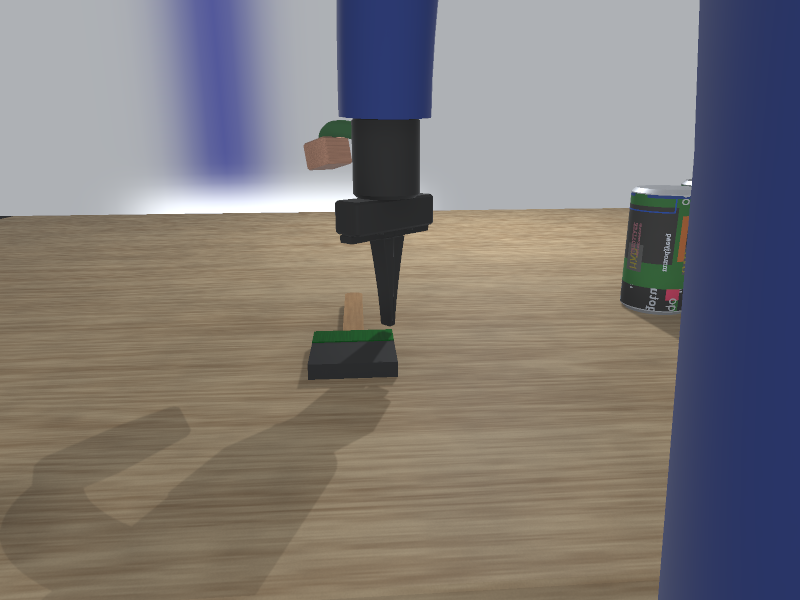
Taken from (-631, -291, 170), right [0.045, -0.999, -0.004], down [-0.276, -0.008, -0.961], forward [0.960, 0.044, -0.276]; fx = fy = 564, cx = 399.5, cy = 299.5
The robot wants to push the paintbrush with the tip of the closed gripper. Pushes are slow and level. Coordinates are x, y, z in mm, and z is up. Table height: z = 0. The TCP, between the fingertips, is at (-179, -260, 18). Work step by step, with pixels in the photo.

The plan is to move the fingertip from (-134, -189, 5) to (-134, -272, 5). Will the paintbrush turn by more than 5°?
Center of mass: (353, 337)
Path: (314, 321) to (403, 322)
Looking along the push, its line passes 47 mm left of the center of mass.
Pushing on the left turns it clockwise.
Answer: Yes
